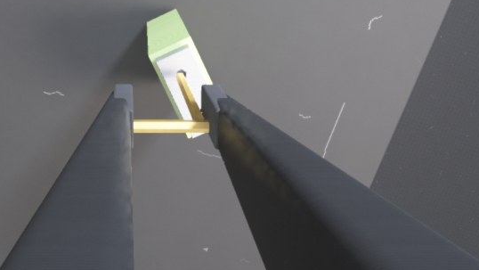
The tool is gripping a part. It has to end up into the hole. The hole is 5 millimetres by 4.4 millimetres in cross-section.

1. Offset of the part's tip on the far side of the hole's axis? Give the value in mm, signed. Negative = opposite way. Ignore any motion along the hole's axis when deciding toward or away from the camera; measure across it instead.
-0.6

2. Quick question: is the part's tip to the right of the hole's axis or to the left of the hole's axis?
left

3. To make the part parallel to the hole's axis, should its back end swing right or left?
left
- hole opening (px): [181, 74]
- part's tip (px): [180, 76]
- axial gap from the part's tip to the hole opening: 4.7 mm
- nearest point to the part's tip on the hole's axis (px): [182, 77]
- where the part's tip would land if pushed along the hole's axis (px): [179, 74]
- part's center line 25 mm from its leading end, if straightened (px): [184, 93]
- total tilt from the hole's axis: 2 deg
